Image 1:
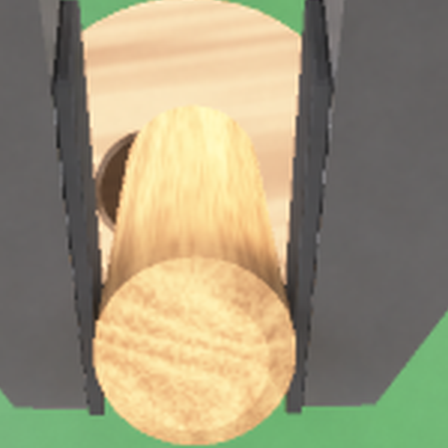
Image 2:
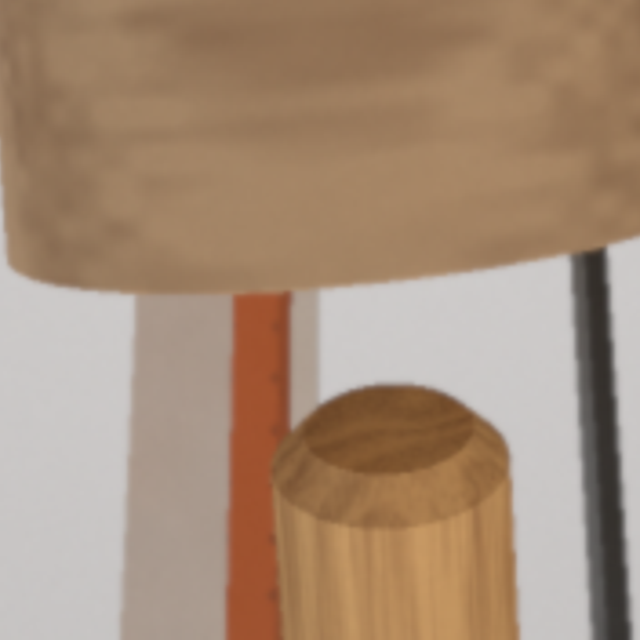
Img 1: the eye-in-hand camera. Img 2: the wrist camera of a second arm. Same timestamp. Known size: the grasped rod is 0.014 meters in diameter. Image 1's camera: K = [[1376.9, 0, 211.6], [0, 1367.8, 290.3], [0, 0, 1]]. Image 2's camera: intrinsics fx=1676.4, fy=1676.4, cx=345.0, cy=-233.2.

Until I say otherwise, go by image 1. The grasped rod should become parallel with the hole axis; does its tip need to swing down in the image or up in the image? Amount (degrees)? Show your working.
Tip at (192, 165)
50 mm back along its center line: (194, 318)
If it were straight, that would be at (214, 153)
The difference has a component of 166.4 px down in the image
At about 13.56 px/mm, that's 166.4 / 13.56 = 12.3 mm
Its back end leans asin(12.3 / 50) = 14° that way, so its tip points up in the image
Final answer: 14° down
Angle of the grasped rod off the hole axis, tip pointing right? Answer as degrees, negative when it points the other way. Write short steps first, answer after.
Tip at (192, 165)
50 mm back along its center line: (194, 318)
If it were straight, that would be at (214, 153)
The difference has a component of 19.2 px left
At about 13.63 px/mm, that's 19.2 / 13.63 = 1.4 mm
Its back end leans asin(1.4 / 50) = 2° that way, so its tip points right
Final answer: +2
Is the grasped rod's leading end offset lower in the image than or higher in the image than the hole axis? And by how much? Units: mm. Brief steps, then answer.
Tip at (192, 165), hole at (155, 189)
Gap along the axis ≈ 12.0 mm
Pushed straight in, it lands at (189, 167)
Its miss has a component of 21.9 px up in the image
Scale that way ≈ 8.5 px/mm
Offset = 21.9 / 8.5 = 2.6 mm
Final answer: 2.6 mm higher
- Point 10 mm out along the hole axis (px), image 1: (155, 189)
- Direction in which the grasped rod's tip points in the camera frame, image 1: [-0.02, -0.31, 0.95]
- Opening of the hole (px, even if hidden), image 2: (300, 218)
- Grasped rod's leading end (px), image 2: (388, 426)
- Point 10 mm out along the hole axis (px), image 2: (316, 387)
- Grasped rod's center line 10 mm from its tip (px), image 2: (398, 584)
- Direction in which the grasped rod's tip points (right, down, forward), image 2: [-0.06, -0.99, -0.14]
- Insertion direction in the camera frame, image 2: [-0.10, -0.99, 0.11]
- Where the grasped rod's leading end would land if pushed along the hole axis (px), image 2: (367, 217)
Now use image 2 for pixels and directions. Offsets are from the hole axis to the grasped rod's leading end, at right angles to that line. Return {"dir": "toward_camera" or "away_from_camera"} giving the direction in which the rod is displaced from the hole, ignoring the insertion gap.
{"dir": "toward_camera"}
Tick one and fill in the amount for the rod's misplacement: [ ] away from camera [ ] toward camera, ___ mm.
Toward camera, 2.5 mm
